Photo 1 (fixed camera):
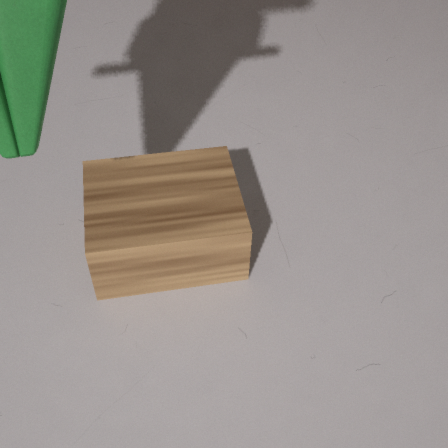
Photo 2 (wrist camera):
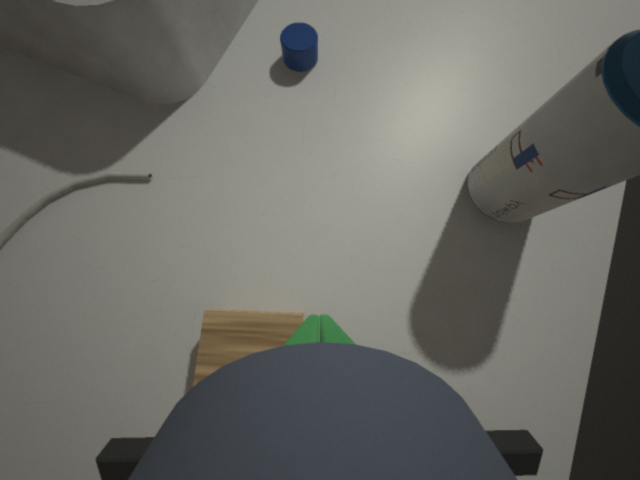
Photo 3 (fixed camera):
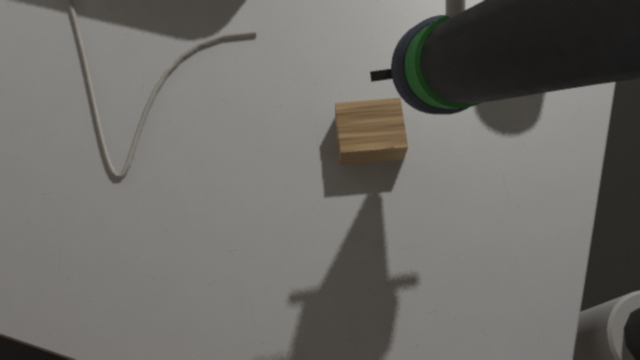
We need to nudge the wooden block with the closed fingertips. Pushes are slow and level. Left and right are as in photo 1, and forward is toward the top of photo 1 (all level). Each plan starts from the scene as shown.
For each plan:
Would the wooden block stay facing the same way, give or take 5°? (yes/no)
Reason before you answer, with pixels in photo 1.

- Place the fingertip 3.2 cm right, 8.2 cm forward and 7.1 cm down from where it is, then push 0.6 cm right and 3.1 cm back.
Center of mass: (164, 219)
Path: (155, 156) to (161, 197)
The line of the push goes through the center of mass.
That leaves almost no lever to turn it.
Answer: yes

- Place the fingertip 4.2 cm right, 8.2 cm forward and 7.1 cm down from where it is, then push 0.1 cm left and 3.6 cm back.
Center of mass: (164, 219)
Path: (176, 155) to (170, 205)
Looking along the push, its line passes 0.1 cm left of the center of mass.
That leaves almost no lever to turn it.
Answer: yes
